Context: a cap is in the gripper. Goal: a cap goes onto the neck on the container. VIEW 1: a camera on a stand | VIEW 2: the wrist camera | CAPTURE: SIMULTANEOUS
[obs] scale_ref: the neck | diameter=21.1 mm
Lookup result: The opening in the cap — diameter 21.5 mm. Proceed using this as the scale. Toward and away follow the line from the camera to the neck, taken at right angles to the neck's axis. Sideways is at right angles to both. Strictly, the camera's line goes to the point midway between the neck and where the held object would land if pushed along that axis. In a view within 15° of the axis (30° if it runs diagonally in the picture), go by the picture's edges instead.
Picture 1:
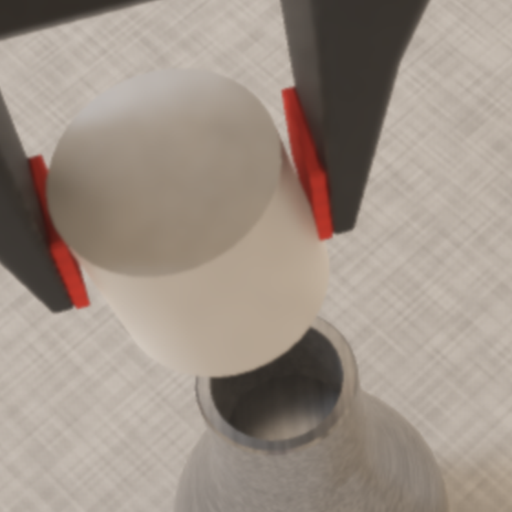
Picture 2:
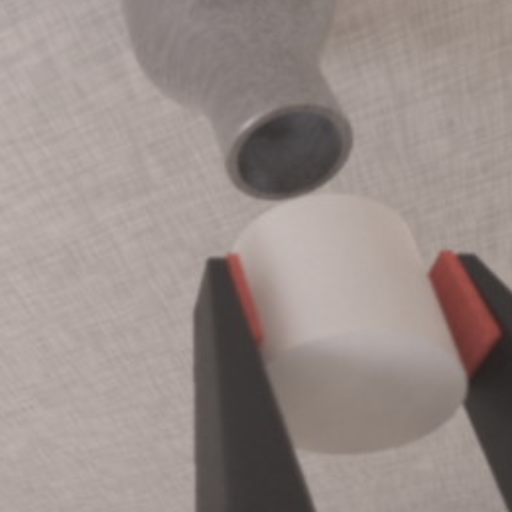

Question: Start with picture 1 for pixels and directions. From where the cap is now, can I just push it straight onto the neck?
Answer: No. Tilt the cap's rear end 7 degrees right, pivoting on its leading end. Shift the cap 0.30 cm right and 0.09 cm closer to the camera. Then push it straight on.

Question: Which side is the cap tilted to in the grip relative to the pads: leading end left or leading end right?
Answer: Right
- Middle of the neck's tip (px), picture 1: (276, 378)
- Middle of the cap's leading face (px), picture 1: (224, 279)
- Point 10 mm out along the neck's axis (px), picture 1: (267, 343)
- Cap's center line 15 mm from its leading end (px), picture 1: (188, 216)
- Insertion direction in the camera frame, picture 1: [0.02, 0.44, 0.90]
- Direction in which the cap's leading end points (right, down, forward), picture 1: [0.14, 0.41, 0.90]
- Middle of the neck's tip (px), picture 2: (289, 154)
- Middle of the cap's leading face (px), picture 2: (318, 259)
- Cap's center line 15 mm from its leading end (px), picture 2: (337, 338)
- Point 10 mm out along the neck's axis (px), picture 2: (305, 192)
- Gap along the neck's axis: 2.61 cm
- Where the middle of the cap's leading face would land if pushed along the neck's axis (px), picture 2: (272, 150)
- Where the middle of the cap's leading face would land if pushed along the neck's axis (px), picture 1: (252, 378)

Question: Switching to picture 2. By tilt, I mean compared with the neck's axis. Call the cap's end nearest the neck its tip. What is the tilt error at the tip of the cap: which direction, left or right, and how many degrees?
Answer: Right, 6°

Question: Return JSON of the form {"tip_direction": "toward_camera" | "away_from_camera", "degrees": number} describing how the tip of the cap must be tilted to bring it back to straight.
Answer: {"tip_direction": "toward_camera", "degrees": 4}

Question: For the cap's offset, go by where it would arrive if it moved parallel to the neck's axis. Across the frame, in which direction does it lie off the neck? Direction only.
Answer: left
